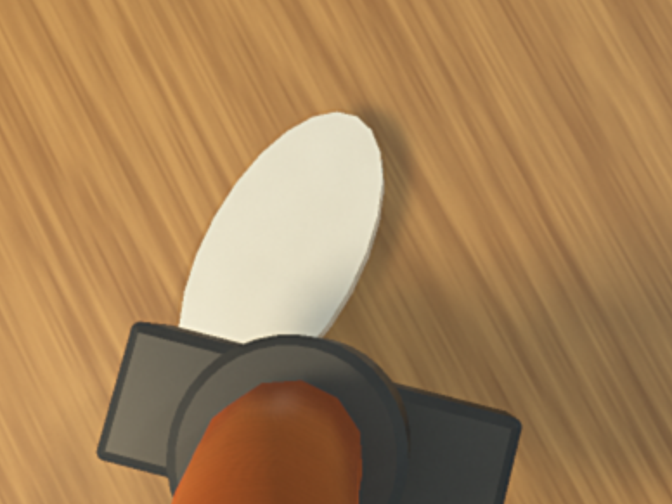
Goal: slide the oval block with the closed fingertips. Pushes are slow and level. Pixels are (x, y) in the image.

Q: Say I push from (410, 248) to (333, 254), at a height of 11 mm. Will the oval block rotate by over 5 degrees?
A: No.
